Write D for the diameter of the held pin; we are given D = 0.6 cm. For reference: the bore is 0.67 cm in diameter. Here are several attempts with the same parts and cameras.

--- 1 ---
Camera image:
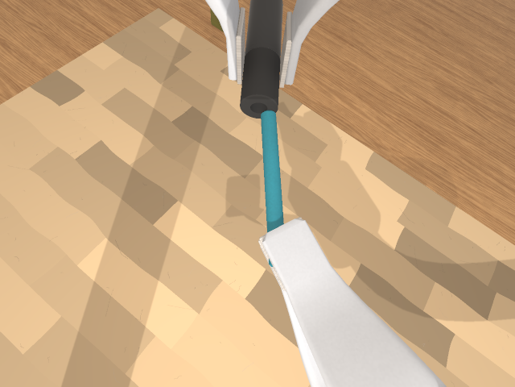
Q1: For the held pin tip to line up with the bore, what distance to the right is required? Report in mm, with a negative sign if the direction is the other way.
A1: -3.8
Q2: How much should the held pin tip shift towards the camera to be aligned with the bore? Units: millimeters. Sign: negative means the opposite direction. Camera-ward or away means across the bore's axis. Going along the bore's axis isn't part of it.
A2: 2.1
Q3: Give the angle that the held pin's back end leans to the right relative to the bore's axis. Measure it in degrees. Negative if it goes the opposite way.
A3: 6
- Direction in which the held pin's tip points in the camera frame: [-0.05, -0.97, 0.24]

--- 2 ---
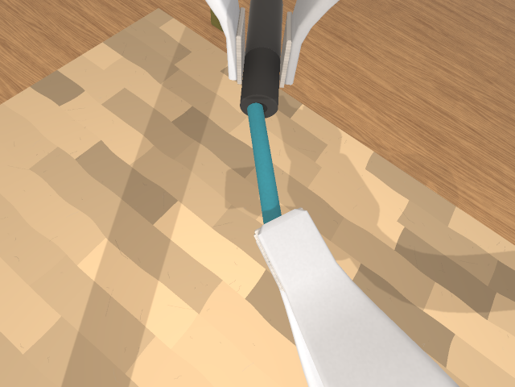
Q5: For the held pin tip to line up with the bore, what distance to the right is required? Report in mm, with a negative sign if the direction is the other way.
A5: 1.6
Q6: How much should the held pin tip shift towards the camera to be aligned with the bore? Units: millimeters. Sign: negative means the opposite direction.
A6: -1.5
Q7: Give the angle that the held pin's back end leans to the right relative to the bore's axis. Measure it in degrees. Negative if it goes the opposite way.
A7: 11
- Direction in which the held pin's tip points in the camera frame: [-0.13, -0.92, 0.37]

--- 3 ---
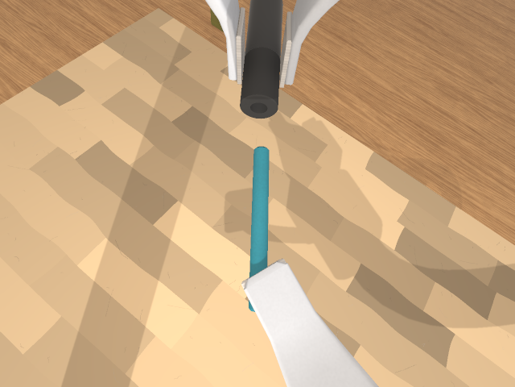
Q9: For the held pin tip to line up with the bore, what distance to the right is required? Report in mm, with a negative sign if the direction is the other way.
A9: -2.2
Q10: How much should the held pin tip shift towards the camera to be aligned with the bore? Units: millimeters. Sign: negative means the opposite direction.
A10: 5.7
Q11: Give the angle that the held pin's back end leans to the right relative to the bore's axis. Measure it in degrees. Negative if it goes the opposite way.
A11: 2
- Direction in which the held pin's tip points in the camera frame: [0.03, -0.96, 0.28]

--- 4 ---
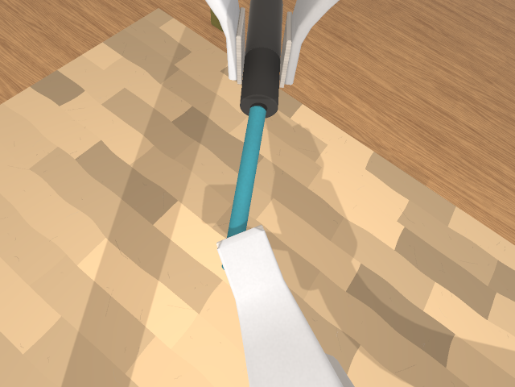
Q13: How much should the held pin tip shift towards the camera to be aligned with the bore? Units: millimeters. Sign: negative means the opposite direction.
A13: -4.4
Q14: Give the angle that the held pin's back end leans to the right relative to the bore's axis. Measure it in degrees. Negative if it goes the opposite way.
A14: -5
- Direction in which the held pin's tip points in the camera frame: [0.16, -0.98, 0.14]

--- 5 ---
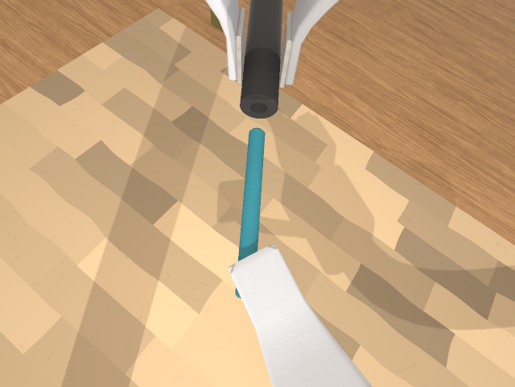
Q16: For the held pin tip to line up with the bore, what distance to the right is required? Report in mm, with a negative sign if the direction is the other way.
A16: 0.0
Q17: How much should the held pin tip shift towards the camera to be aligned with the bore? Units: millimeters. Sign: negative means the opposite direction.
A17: 0.0
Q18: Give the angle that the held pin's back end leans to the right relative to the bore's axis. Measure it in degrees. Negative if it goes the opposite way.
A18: 0
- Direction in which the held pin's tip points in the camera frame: [0.07, -0.95, 0.29]

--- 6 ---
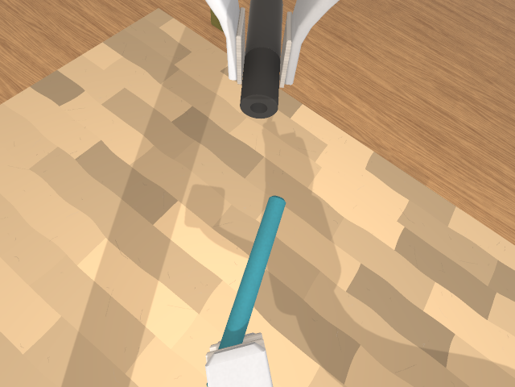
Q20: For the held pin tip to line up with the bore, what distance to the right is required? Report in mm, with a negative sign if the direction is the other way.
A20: -8.9
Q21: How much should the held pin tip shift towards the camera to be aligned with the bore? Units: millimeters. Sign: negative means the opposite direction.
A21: -0.2
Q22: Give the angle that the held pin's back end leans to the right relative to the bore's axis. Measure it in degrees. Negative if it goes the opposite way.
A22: -15
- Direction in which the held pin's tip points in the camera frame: [0.32, -0.90, 0.31]

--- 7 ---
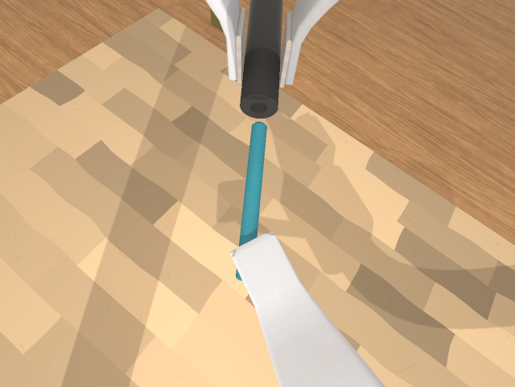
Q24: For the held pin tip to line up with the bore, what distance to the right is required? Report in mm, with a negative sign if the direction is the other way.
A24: -0.7
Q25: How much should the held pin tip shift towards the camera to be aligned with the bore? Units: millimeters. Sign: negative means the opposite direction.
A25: 3.0
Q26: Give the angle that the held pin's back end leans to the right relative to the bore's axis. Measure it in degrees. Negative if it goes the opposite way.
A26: -1
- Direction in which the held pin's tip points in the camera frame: [0.09, -0.97, 0.23]
